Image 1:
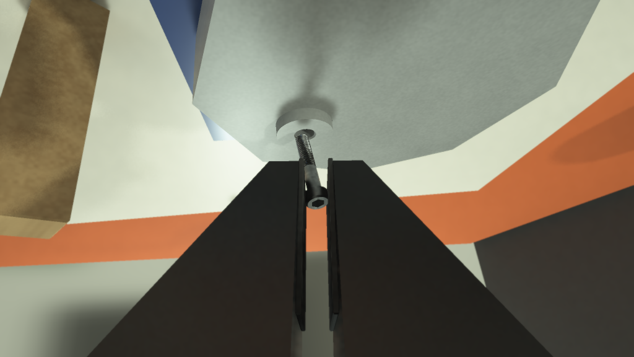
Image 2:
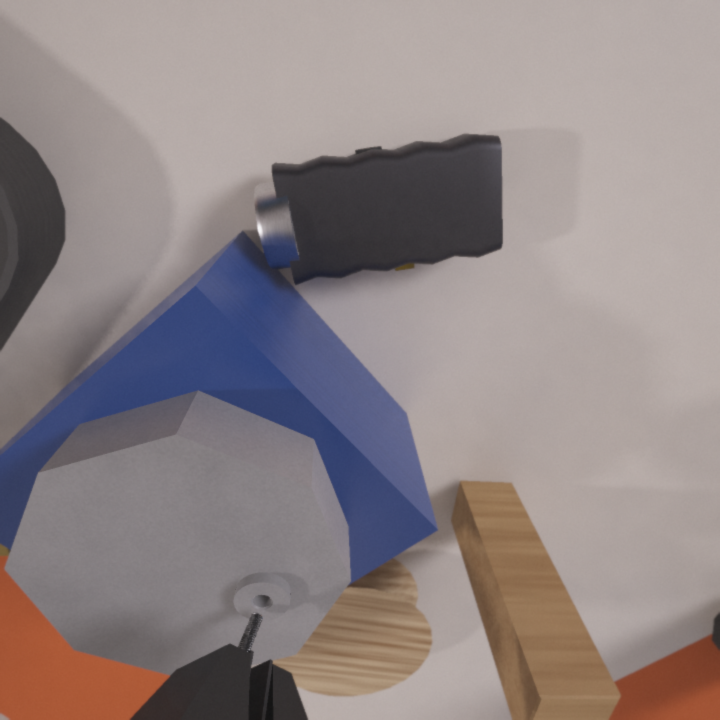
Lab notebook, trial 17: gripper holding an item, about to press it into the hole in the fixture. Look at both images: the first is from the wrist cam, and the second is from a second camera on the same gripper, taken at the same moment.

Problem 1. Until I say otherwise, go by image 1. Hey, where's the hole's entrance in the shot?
(305, 134)
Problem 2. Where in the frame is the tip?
(301, 138)
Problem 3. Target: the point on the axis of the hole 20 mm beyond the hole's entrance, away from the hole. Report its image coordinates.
(313, 218)
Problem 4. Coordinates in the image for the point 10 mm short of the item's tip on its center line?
(310, 172)
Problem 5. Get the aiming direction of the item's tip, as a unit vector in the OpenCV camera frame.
[-0.20, -0.78, 0.60]
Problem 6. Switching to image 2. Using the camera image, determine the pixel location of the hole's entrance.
(261, 602)
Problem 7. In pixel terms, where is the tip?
(257, 616)
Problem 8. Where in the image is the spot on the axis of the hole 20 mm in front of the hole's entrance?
(249, 690)
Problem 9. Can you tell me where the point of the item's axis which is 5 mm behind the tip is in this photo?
(248, 637)
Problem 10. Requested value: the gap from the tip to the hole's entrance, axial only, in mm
2.0
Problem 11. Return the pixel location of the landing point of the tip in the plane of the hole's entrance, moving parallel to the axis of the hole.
(258, 608)
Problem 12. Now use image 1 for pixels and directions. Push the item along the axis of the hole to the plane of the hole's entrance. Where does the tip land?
(301, 130)
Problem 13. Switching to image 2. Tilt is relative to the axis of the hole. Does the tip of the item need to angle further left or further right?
Further left
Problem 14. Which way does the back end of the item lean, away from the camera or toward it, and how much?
Away from the camera, 8 degrees.
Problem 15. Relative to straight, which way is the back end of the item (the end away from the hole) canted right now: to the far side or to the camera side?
Far side
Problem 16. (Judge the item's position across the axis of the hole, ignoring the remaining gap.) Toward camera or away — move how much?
2.1 mm toward the camera.
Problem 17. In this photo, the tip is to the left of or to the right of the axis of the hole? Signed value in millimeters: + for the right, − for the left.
-0.6
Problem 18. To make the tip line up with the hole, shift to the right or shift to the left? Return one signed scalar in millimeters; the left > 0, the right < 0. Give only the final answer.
-0.6
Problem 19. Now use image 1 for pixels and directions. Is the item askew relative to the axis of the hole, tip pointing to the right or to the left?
Left
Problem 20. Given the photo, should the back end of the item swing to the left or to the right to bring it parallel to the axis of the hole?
Left
